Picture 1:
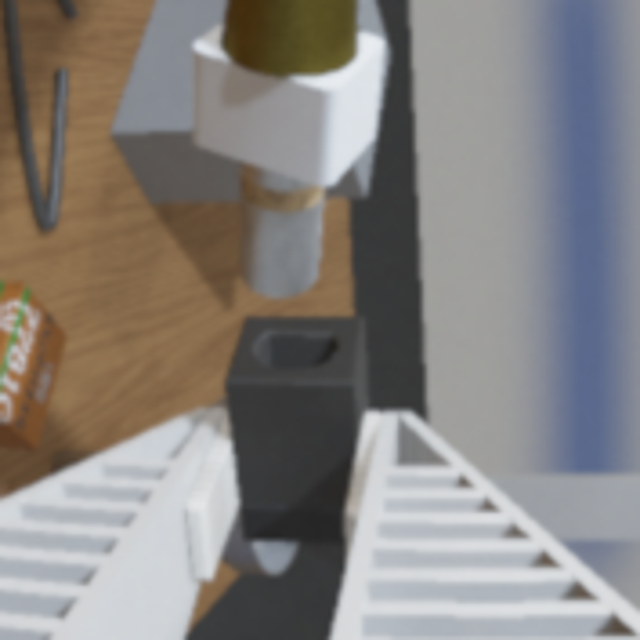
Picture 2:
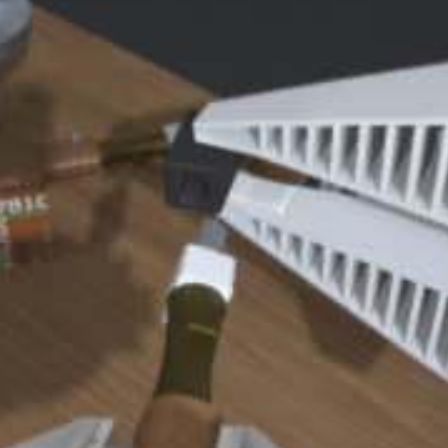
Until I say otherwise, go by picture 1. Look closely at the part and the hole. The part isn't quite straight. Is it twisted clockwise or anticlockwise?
clockwise
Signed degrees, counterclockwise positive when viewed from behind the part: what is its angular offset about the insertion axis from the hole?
-20
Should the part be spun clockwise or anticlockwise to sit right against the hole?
anticlockwise
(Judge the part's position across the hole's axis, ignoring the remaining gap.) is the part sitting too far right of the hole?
no
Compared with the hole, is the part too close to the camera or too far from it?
Too close
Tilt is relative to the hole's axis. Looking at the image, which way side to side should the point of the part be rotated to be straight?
Right
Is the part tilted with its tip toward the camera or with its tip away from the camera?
It's tilted 11° with its tip away from the camera.
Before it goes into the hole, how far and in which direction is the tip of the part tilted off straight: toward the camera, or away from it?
11° away from the camera
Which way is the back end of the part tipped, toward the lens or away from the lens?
Toward the lens
